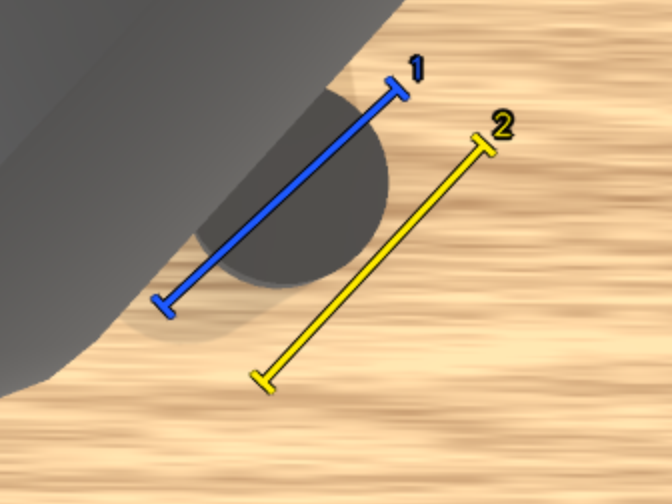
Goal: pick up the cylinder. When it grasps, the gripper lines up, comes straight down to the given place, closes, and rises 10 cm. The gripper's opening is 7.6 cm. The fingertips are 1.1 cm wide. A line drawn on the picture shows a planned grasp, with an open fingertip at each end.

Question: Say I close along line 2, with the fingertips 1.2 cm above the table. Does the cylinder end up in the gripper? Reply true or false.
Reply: false
